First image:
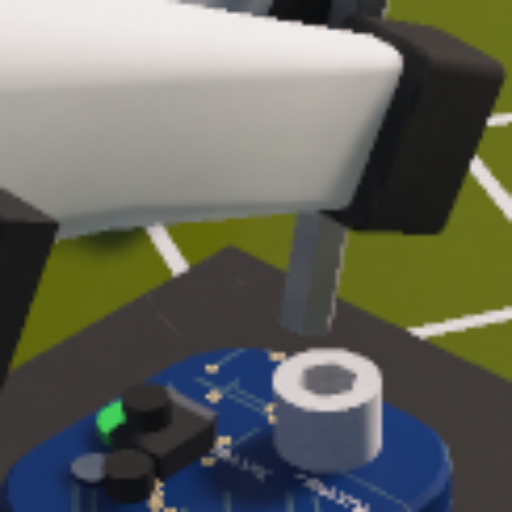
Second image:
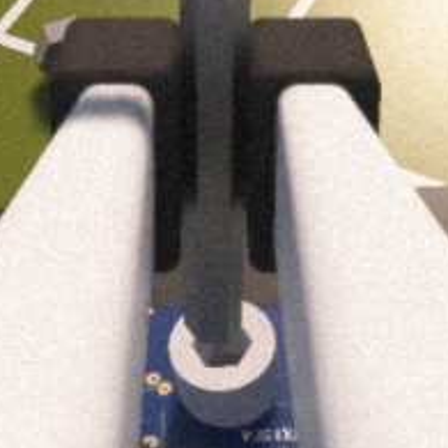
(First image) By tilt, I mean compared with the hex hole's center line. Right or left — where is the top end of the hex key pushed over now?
It is pushed over to the right.
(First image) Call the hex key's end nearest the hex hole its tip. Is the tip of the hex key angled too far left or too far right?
Too far left
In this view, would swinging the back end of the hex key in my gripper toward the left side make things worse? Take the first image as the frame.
No
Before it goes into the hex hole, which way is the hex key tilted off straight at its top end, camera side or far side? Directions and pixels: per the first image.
Far side
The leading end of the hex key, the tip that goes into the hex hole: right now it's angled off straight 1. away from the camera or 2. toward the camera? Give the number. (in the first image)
2
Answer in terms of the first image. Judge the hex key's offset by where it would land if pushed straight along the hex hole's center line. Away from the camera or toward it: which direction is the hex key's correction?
Away from the camera.
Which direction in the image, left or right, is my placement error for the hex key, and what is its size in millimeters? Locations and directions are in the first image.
Left, 2.3 mm
